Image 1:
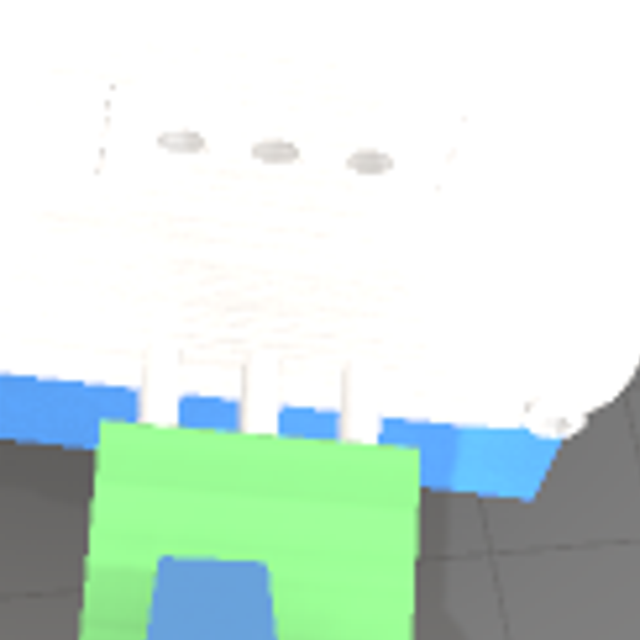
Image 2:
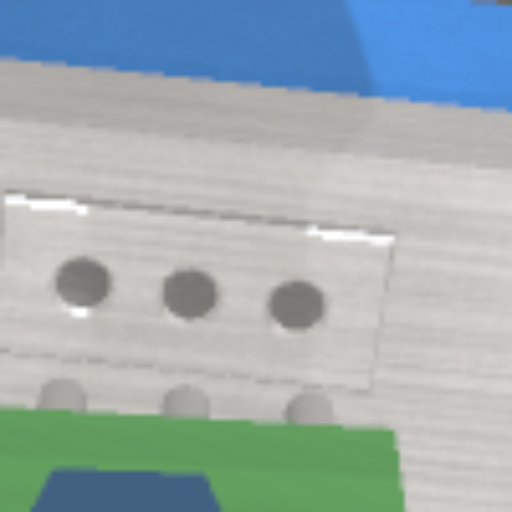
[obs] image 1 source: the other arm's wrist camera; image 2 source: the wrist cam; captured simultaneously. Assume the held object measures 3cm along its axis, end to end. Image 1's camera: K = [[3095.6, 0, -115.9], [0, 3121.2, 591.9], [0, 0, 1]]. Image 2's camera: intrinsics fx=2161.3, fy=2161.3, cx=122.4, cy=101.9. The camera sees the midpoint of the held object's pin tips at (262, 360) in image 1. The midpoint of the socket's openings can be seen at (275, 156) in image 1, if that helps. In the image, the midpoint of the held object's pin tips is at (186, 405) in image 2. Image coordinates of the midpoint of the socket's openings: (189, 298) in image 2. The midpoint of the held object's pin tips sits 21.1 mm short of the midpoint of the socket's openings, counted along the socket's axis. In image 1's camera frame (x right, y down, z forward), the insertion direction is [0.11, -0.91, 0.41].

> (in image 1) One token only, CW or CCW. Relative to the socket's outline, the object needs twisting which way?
CW

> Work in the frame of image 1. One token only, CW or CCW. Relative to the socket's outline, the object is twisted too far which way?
CCW

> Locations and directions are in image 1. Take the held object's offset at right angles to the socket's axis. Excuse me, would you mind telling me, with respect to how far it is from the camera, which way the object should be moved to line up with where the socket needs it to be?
Farther from the camera

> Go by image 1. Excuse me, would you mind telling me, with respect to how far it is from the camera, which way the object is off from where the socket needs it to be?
Too near the camera
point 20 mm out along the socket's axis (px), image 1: (260, 366)
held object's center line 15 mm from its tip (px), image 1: (250, 528)
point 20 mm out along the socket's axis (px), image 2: (183, 437)
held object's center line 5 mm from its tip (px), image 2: (184, 446)
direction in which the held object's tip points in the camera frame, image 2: [0.05, -0.37, 0.93]
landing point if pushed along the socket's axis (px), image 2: (192, 261)
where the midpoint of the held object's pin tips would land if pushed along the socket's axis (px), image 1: (278, 137)

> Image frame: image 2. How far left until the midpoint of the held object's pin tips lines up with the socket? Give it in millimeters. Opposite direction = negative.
0
